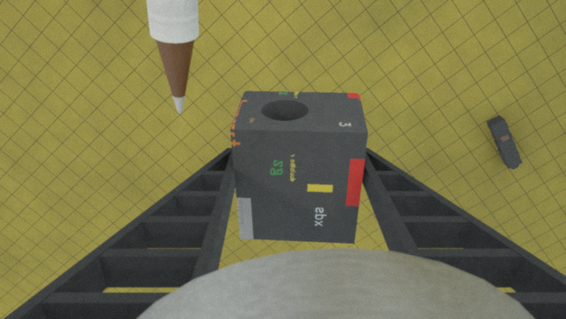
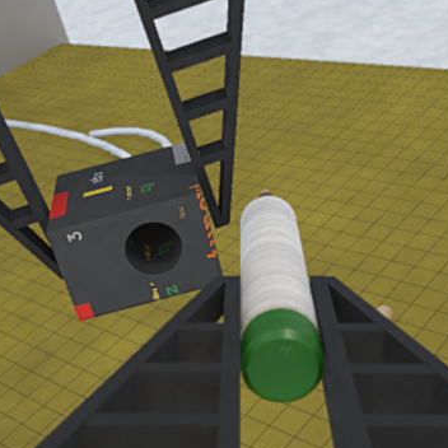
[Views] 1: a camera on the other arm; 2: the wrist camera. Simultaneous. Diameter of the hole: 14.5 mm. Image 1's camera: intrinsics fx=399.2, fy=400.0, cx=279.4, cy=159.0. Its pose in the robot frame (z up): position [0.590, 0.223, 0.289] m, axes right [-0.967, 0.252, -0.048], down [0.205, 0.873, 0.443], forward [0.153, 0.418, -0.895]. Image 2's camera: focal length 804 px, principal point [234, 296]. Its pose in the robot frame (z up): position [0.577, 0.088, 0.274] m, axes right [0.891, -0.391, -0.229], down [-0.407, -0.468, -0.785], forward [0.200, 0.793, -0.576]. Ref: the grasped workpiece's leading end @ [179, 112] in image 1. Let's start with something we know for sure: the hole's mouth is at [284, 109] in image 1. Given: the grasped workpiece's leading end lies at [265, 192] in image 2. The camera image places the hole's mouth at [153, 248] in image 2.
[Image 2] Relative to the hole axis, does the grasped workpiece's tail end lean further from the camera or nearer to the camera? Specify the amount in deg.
5.6° nearer
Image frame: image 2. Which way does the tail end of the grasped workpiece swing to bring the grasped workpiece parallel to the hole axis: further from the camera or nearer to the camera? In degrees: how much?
5.6° further
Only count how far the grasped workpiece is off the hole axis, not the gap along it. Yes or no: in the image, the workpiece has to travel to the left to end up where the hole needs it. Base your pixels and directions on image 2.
Yes
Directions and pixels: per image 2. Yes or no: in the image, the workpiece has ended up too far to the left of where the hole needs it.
No
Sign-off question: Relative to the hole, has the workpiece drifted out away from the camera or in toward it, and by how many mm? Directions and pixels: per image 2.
In toward the camera, 7.7 mm
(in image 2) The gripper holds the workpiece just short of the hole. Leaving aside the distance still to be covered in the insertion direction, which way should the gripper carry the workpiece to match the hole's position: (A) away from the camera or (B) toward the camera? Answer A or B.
A
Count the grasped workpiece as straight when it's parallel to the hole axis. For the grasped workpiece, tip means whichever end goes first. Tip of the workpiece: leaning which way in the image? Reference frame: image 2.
Right
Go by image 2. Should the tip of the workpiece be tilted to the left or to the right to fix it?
The tip should be tilted to the left.
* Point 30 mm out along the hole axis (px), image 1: [284, 7]
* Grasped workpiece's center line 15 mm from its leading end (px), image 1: [176, 64]
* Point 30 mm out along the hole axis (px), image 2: [159, 304]
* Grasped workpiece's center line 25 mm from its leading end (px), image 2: [268, 224]
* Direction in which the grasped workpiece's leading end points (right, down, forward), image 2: [0.01, -0.40, 0.92]
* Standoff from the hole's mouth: 2.4 mm
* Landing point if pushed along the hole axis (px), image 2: [263, 188]
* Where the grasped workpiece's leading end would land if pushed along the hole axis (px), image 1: [181, 119]
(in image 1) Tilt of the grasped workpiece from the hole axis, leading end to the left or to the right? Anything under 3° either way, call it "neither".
Left
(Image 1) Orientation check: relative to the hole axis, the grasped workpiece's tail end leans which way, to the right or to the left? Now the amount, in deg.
5.6° right
